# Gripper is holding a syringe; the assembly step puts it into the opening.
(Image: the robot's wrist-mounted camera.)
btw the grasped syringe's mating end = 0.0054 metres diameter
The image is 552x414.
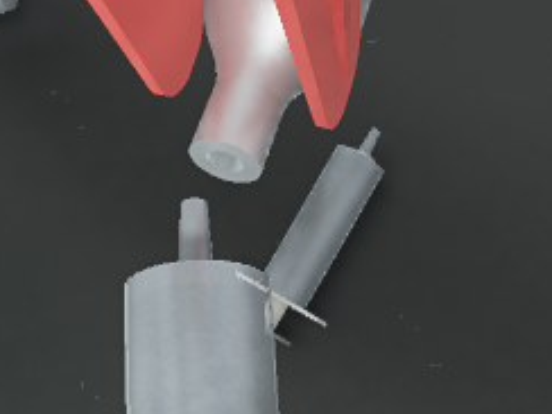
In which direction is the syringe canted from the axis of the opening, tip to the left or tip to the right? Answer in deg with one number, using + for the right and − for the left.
-21.4

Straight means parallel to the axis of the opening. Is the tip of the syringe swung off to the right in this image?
No.

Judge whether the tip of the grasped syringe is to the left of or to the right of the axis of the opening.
left

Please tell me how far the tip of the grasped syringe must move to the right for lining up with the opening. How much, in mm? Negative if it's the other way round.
+2.2

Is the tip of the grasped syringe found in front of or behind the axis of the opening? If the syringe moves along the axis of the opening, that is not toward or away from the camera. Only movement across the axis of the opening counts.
behind

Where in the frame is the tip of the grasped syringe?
(193, 203)

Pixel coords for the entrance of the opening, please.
(224, 161)

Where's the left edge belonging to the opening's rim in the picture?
(207, 154)

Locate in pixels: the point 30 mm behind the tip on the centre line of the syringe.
(201, 381)

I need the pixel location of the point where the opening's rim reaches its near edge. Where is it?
(228, 153)

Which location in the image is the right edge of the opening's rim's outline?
(242, 168)

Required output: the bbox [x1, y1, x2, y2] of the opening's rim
[206, 150, 242, 172]

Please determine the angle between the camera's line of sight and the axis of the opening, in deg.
62.1°

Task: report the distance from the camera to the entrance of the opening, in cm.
17.0 cm

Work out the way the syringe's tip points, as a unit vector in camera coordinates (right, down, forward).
[-0.04, -0.93, 0.37]

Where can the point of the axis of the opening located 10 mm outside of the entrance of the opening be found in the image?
(204, 213)

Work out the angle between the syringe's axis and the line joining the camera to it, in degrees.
64.9°

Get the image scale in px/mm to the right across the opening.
6.2

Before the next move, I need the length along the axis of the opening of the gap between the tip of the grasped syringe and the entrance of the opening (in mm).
6.7 mm

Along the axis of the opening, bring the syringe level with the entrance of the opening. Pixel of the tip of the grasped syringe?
(207, 169)
